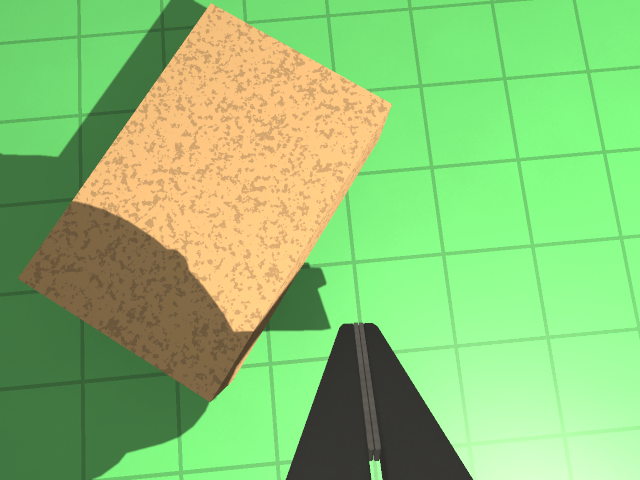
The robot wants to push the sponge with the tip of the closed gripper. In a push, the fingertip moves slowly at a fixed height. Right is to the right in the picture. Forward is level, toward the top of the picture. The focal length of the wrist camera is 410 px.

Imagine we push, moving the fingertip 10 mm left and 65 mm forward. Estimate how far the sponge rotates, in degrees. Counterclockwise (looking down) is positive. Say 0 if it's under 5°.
22
